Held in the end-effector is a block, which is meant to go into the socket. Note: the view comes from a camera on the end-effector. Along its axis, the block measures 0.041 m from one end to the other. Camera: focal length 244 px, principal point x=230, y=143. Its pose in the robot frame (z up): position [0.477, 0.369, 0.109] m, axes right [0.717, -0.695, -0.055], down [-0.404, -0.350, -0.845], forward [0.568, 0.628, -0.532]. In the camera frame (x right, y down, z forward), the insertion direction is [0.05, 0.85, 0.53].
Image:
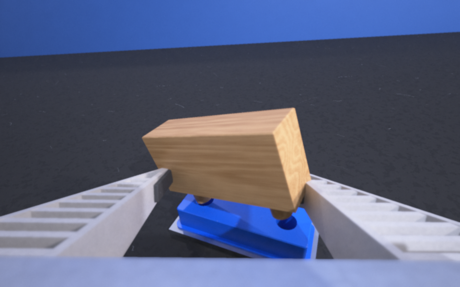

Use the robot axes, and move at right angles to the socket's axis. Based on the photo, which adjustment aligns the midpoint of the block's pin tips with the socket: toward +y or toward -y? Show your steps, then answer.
Move to the right ≈ 1.8 mm, along [0.71, -0.70, 0.00]
Move away from the viewer ≈ 5.7 mm, along [0.70, 0.71, 0.00]
y: 1.8 × -0.7 + 5.7 × 0.71 = 2.8 mm
Final answer: +y

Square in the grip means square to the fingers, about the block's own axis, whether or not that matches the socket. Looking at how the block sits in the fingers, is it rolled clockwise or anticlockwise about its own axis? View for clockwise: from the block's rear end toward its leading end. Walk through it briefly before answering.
Across its leading end, its midline runs from x=234, y=211 to x=243, y=198
Square in the fingers, that would run from x=239, y=211 to x=238, y=199
So it's rolled about 33° clockwise
Final answer: clockwise

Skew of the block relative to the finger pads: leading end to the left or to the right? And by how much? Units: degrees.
right, 19 deg

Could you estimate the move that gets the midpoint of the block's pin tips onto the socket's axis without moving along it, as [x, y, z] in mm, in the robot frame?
[5.3, 2.8, 0.0]

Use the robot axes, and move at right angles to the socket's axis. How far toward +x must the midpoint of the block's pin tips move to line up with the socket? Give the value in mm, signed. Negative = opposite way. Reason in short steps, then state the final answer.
Move to the right ≈ 1.8 mm, along [0.71, -0.70, 0.00]
Move away from the viewer ≈ 5.7 mm, along [0.70, 0.71, 0.00]
x: 1.8 × 0.71 + 5.7 × 0.7 = 5.3 mm
Final answer: +5.3

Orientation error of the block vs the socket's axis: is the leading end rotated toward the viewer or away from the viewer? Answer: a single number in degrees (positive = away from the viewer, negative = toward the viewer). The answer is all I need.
-6

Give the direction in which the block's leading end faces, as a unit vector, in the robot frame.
[0.11, -0.26, -0.96]

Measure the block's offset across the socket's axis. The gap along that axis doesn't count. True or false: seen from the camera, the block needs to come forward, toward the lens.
False

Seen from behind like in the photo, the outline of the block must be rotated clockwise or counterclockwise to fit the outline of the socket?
counterclockwise

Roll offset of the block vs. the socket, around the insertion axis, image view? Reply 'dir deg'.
cw 9

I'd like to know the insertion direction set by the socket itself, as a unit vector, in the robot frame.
[0.00, 0.00, -1.00]

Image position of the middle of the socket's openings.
x=243, y=209

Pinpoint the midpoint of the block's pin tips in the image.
x=239, y=204

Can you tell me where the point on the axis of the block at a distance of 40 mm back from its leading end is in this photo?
x=208, y=127

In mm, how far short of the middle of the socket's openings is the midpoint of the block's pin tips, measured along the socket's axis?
9.4 mm

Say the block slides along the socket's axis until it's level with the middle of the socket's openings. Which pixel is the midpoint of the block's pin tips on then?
x=239, y=218

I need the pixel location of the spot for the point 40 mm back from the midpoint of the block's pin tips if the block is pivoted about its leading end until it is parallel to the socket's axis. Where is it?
x=235, y=128

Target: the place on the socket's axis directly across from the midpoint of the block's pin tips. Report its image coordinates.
x=242, y=195

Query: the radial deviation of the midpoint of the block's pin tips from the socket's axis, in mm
6.0 mm
